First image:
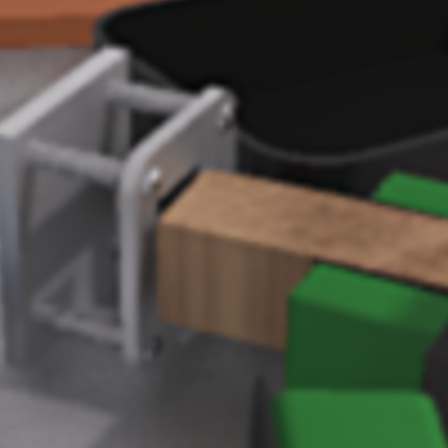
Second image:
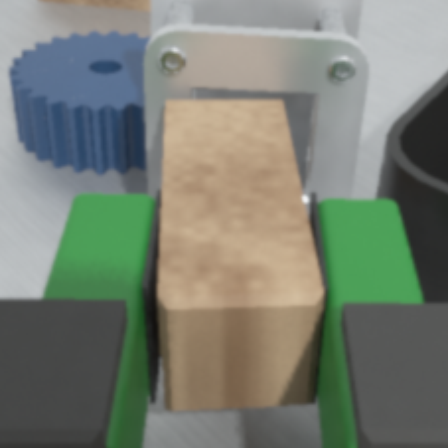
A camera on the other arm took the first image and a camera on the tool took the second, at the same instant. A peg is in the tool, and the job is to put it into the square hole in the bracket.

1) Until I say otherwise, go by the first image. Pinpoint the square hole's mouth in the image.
(187, 229)

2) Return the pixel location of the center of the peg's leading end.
(178, 242)

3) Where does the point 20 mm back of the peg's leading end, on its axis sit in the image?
(273, 264)

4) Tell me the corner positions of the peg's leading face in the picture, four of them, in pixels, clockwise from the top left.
(198, 175), (198, 261), (158, 310), (156, 222)

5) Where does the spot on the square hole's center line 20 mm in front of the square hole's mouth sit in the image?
(278, 252)

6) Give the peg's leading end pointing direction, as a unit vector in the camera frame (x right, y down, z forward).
[-0.91, -0.25, 0.33]

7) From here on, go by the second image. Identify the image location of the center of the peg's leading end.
(224, 147)

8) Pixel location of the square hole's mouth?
(252, 147)

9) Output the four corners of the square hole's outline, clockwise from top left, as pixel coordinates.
(194, 90), (315, 96), (304, 197), (193, 193)

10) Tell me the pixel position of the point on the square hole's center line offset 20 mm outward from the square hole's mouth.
(252, 201)

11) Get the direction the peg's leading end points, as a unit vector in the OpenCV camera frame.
[-0.10, -0.60, 0.79]

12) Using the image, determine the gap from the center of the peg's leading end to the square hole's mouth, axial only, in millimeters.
0.8 mm

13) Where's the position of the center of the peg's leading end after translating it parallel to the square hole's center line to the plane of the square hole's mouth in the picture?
(224, 145)

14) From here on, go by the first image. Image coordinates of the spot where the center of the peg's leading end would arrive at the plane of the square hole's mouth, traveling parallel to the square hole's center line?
(174, 241)

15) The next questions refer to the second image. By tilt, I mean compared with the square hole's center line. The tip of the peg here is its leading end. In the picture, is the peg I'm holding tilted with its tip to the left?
Yes

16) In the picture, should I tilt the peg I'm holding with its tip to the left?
No

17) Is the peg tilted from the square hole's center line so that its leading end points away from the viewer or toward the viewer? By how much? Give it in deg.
0 deg

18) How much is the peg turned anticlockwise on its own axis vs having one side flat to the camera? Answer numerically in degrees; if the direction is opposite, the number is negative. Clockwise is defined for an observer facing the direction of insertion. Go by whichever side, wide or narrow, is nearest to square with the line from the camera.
-4

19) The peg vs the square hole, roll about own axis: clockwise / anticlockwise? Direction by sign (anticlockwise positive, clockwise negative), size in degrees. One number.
1

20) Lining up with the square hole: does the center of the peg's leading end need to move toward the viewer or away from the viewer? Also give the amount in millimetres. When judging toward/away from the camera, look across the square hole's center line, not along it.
away, 0.1 mm
